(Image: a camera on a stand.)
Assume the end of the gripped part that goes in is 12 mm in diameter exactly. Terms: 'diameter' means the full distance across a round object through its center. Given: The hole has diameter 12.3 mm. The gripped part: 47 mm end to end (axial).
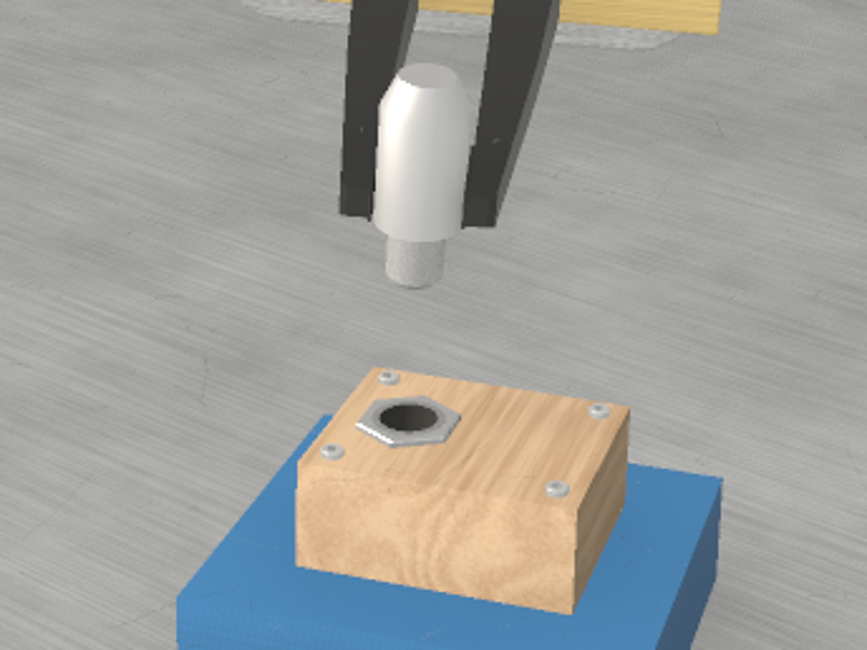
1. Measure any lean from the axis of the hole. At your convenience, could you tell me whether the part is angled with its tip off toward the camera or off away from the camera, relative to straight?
Away

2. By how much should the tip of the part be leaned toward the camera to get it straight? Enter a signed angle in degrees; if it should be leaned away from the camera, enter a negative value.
7°

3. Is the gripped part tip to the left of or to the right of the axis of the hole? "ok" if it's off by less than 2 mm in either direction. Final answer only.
ok

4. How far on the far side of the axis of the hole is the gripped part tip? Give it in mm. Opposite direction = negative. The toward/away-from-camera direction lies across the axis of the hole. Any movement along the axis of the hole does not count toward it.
3.7

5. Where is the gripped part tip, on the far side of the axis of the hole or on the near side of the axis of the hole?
far side

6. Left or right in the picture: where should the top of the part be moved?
Left

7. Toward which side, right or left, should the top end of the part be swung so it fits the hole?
left
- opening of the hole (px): (408,417)
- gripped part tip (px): (414,279)
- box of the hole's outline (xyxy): [379, 404, 438, 431]
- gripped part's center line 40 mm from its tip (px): (425,105)
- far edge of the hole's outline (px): (409,404)
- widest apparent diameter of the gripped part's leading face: 40 px
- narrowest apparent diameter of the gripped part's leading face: 21 px
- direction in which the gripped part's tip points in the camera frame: [-0.08, 0.92, 0.38]
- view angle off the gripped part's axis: 59 degrees
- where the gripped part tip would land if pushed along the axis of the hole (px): (411,409)
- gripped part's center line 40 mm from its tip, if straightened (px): (418,96)
